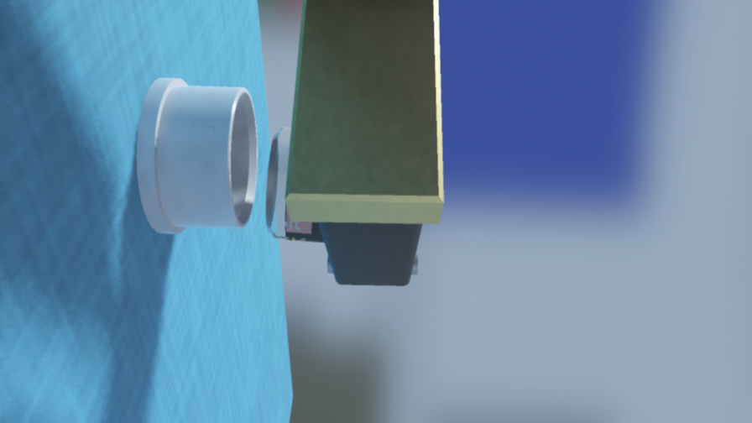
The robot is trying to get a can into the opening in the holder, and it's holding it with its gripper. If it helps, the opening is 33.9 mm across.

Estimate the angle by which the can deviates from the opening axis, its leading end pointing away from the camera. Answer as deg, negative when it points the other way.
-2.7
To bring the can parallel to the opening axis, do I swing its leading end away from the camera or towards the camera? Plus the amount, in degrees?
Away, 2.7°
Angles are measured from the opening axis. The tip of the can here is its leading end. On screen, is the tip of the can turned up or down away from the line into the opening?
up
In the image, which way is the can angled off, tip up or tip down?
Tip up
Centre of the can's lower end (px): (272, 182)
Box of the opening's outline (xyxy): [232, 99, 255, 217]
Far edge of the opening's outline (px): (255, 160)
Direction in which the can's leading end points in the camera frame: [-1.00, -0.08, -0.06]
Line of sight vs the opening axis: 78.7°
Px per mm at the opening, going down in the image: 3.5
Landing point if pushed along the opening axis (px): (246, 181)
